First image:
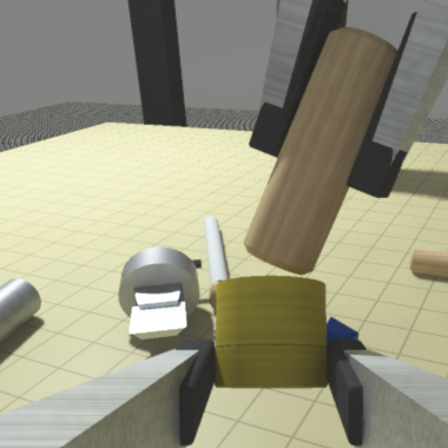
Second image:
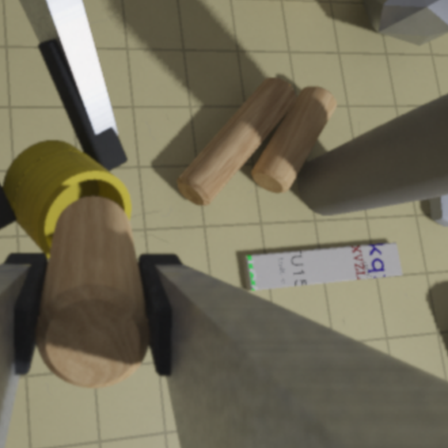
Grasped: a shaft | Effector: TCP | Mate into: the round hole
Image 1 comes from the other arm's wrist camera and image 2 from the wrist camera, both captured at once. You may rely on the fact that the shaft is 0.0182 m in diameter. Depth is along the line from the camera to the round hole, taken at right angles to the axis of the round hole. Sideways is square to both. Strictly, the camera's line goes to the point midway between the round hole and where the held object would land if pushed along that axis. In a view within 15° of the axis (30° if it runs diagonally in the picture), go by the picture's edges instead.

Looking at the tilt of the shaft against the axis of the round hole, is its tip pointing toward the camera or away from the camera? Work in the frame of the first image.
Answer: away
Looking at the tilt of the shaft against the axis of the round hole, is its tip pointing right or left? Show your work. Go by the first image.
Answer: Tip at [275, 262]
50 mm back along its center line: [360, 61]
If it were straight, that would be at [275, 72]
The difference has a component of 80.5 px right
At about 4.13 px/mm, that's 80.5 / 4.13 = 19.5 mm
Its back end leans asin(19.5 / 50) = 23° that way, so its tip points left
Answer: left
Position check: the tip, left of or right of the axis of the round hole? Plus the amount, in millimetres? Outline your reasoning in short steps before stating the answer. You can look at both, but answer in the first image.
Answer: Tip at [275, 262], round hole at [271, 286]
Gap along the axis ≈ 5.7 mm
Pushed straight in, it lands at [275, 285]
Its miss has a component of 4.2 px right
Scale that way ≈ 4.18 px/mm
Offset = 4.2 / 4.18 = 1.0 mm
Answer: right, 1.0 mm
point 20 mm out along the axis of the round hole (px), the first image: [271, 206]
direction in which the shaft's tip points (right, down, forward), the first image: [-0.39, 0.91, 0.15]
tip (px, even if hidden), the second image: [92, 231]
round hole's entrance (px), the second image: [85, 220]
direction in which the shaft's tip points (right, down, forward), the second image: [0.02, -0.24, 0.97]
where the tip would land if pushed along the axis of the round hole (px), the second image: [82, 221]
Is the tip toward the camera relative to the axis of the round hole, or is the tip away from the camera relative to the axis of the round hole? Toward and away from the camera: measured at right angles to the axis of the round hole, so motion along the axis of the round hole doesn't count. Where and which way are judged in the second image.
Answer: toward
